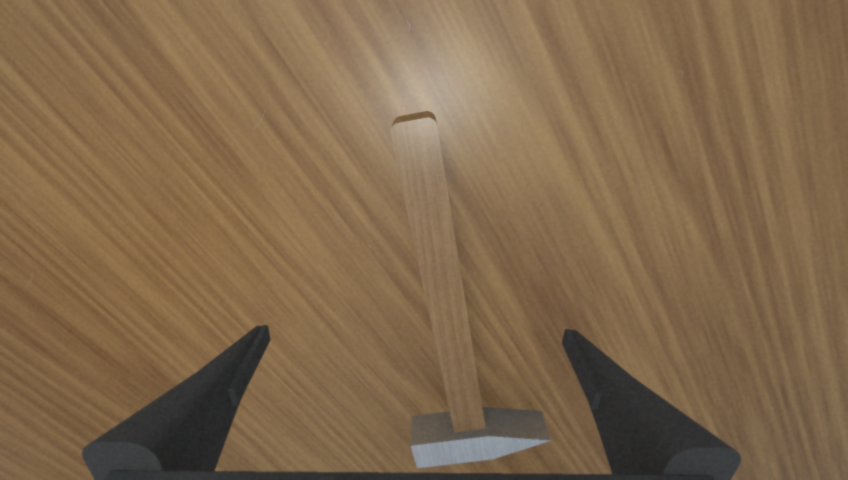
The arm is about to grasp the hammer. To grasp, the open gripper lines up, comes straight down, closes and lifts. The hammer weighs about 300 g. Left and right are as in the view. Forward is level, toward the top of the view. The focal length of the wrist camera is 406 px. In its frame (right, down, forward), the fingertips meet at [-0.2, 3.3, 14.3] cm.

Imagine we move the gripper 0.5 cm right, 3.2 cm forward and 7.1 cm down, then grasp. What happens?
It swings in the fingers, since they grip too far from its center of mass.
